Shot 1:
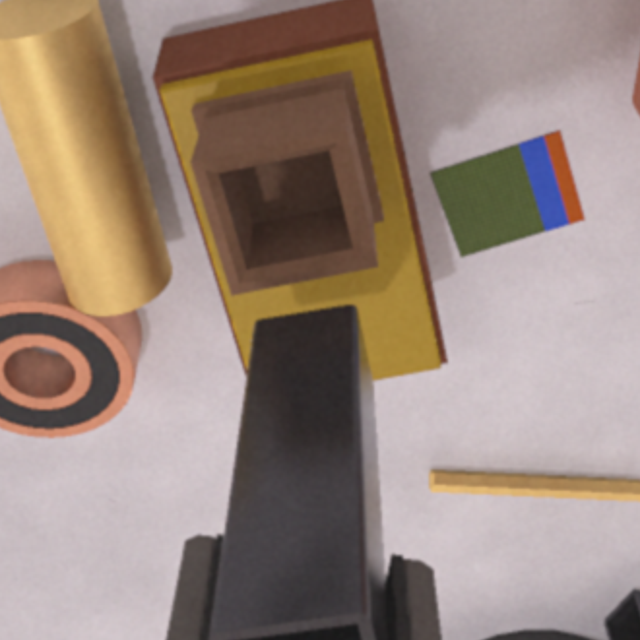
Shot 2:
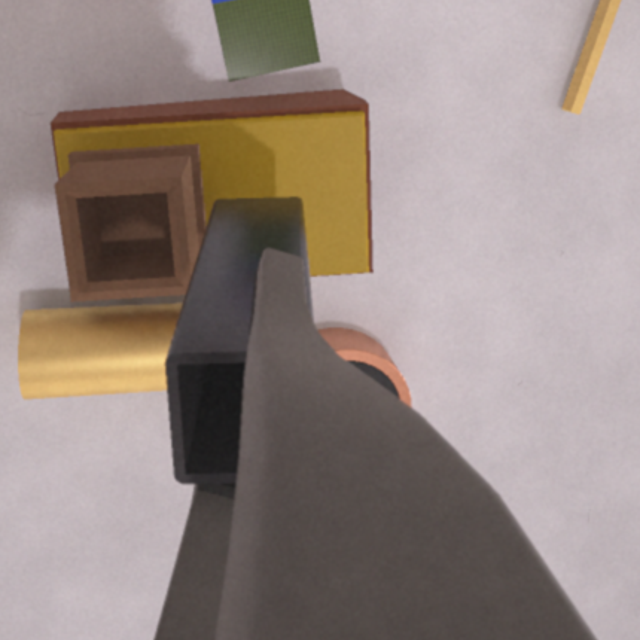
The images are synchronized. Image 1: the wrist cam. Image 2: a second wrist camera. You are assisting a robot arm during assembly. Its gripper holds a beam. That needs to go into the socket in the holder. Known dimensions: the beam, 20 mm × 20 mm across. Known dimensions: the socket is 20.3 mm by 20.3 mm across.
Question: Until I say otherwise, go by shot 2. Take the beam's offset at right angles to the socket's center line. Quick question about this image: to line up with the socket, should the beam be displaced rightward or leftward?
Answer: It should be displaced leftward.
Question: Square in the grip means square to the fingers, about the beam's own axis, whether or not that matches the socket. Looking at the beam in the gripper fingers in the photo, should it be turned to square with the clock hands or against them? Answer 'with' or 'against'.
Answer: with
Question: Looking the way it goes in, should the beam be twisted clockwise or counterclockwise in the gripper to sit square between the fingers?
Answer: It should be twisted clockwise in the gripper.
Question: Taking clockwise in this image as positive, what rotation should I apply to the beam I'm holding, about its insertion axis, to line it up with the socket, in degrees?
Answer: -2°
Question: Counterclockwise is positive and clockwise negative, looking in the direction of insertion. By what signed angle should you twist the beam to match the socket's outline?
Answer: +2°
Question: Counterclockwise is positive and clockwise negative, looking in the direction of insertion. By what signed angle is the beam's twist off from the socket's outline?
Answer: -2°
